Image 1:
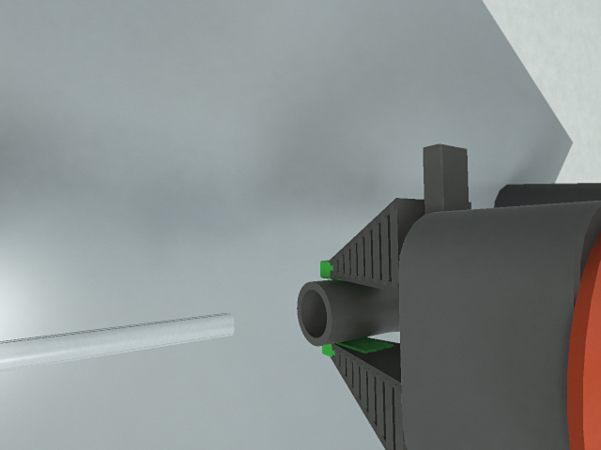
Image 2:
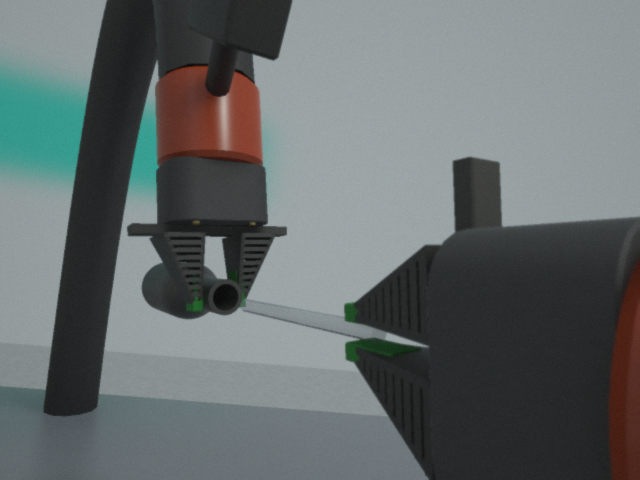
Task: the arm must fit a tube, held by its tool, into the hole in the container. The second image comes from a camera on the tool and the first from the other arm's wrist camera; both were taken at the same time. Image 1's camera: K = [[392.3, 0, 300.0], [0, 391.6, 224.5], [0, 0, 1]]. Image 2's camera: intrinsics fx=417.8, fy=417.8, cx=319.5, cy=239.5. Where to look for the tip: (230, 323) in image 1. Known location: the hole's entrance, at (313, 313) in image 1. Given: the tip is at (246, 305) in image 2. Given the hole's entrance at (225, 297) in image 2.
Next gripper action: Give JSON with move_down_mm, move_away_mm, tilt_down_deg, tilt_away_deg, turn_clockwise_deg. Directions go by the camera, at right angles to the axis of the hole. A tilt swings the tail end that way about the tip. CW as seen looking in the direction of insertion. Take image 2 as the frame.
{"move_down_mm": -2.2, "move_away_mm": -0.6, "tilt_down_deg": 0, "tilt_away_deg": 0, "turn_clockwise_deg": 0}
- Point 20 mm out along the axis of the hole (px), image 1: (257, 321)
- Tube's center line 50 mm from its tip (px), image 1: (22, 353)
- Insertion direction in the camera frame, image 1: [0.85, 0.00, 0.52]
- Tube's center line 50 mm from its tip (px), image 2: (295, 315)
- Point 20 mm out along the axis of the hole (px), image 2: (240, 299)
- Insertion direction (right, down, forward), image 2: [-0.57, 0.04, 0.82]
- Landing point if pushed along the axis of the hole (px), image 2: (226, 301)
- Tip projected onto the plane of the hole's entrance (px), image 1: (309, 312)
